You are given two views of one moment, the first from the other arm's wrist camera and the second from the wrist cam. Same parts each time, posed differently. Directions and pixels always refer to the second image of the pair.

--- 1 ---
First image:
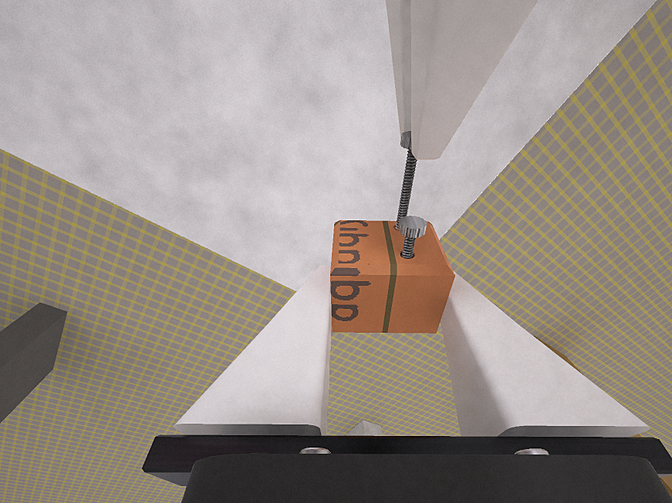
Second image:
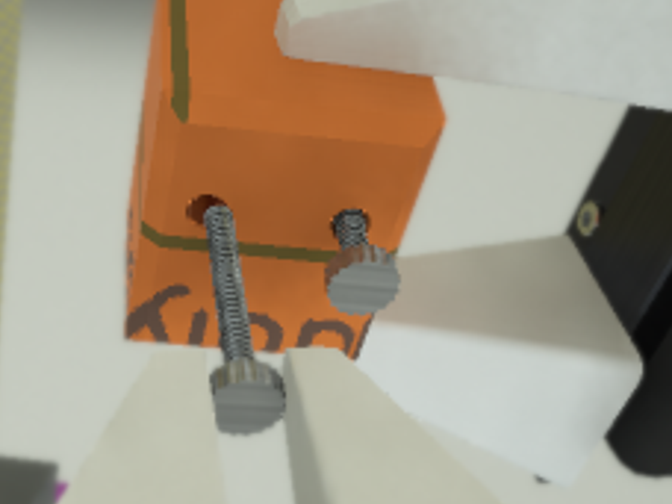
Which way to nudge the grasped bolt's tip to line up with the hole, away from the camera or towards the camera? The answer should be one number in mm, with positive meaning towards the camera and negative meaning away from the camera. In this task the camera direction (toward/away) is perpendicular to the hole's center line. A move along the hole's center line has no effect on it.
0.5
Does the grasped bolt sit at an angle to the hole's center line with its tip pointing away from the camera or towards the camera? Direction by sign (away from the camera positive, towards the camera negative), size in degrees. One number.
0
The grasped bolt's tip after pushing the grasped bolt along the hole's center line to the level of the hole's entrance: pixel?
(218, 214)

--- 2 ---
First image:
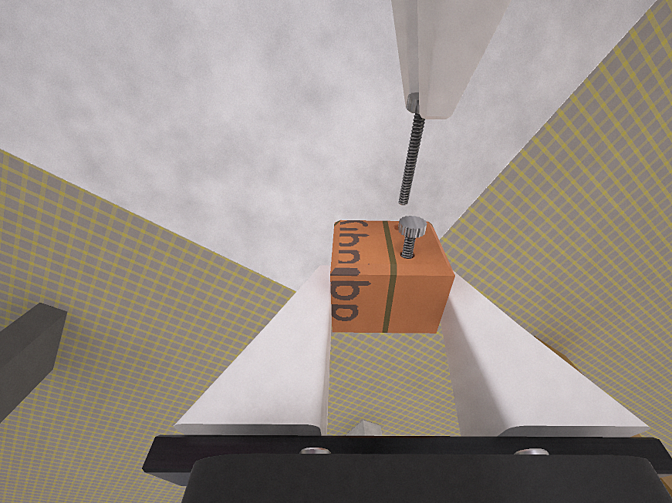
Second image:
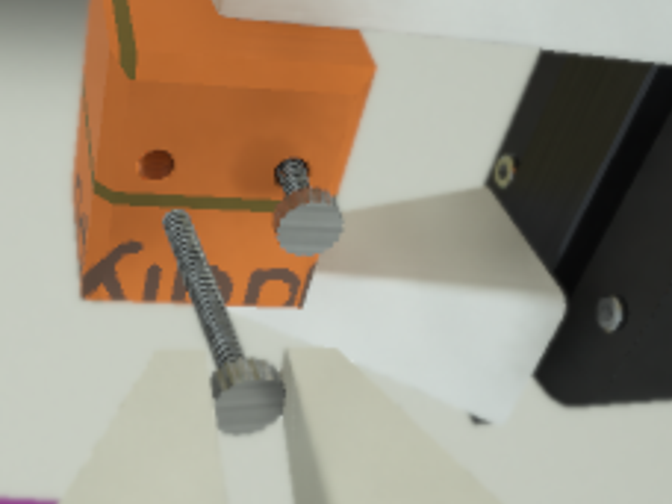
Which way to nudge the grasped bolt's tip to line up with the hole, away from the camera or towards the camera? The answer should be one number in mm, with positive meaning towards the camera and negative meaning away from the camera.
0.7
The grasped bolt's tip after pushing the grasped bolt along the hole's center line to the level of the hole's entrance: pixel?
(166, 170)

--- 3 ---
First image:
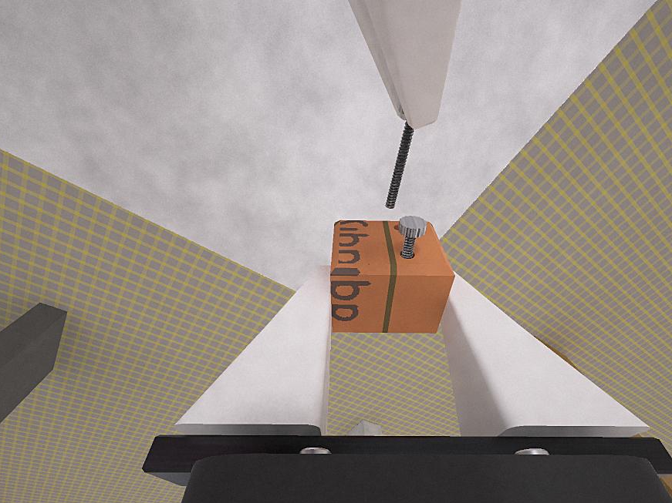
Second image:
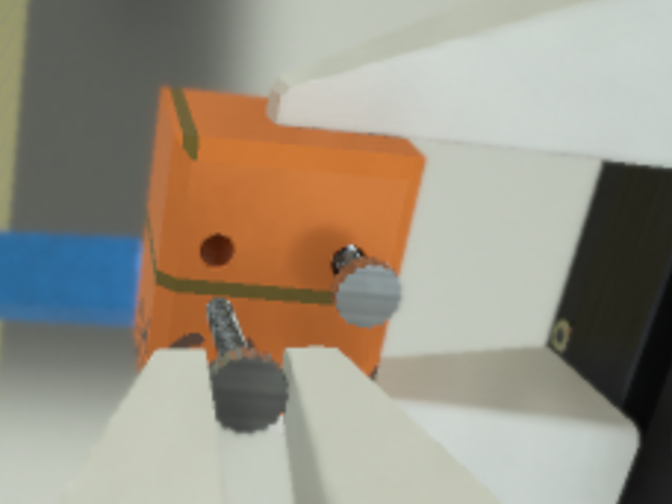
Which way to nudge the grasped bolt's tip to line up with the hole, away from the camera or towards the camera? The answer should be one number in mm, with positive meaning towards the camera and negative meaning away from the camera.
3.8
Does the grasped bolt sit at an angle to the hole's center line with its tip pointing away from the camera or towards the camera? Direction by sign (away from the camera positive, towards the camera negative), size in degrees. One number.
8
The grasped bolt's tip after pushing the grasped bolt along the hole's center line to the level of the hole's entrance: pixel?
(212, 285)

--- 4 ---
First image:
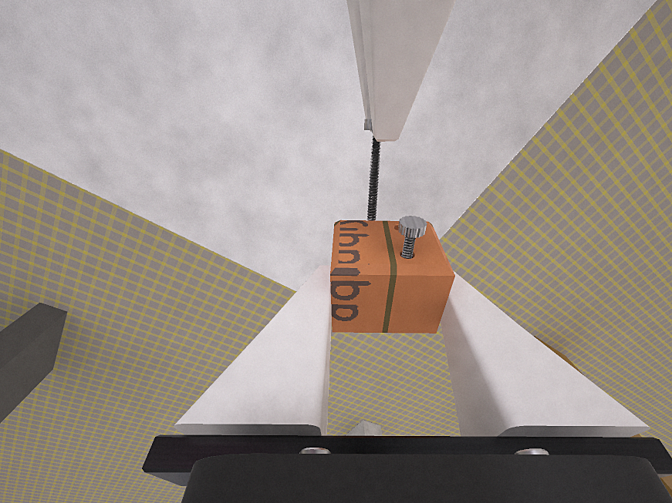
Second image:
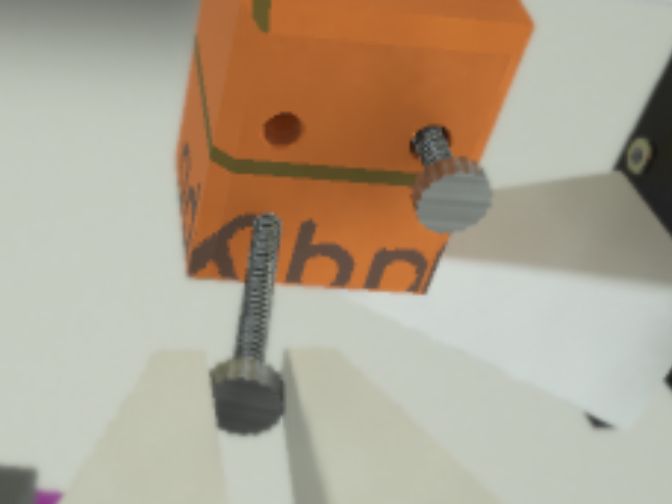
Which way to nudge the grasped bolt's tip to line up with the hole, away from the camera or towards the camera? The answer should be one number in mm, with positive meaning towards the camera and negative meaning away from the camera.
8.8
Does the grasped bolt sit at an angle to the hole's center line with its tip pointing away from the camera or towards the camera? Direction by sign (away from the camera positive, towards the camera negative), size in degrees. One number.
5
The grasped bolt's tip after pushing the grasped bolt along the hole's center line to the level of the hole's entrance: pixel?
(265, 208)
